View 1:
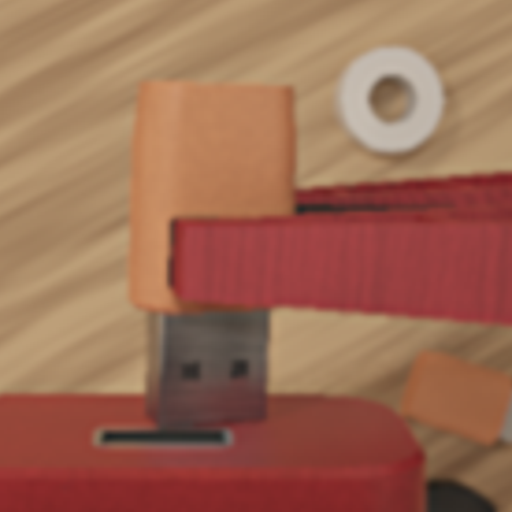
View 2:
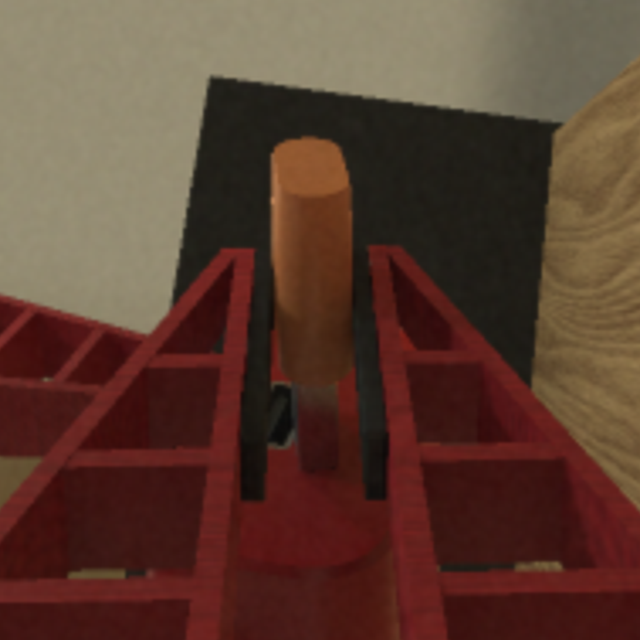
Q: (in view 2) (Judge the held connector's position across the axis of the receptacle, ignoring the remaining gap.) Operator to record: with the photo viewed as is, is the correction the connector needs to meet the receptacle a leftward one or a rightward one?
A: Leftward
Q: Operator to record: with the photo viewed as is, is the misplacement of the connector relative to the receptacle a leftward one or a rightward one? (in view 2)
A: Rightward
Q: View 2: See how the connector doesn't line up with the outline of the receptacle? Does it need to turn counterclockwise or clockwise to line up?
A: clockwise
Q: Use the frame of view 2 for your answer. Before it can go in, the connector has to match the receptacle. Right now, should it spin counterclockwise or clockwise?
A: clockwise
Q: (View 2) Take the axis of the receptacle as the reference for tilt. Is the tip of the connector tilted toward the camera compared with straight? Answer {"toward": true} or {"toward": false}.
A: {"toward": false}
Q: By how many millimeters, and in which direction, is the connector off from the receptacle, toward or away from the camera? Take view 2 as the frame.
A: 6 mm toward the camera
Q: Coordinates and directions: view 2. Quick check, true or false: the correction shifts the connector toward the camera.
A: False
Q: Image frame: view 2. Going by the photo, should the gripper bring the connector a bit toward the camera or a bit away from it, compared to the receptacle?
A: A bit away from the camera, 6 mm.
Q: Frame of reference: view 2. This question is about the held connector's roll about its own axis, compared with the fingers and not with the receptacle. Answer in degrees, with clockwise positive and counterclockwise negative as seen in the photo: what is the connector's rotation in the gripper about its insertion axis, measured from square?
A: -5.1°
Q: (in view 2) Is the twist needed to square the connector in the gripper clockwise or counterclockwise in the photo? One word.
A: clockwise
